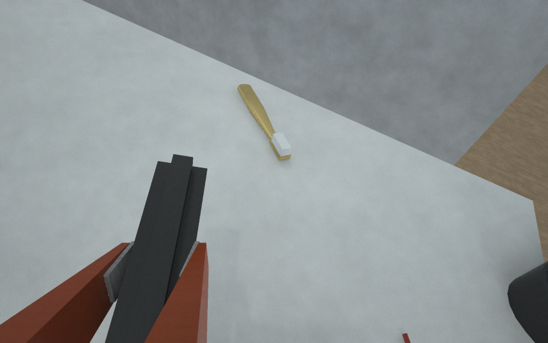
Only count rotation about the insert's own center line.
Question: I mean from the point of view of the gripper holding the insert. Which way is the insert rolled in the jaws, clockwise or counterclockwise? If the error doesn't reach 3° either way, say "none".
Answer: Clockwise
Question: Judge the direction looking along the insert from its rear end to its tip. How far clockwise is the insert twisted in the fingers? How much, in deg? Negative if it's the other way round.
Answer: 16
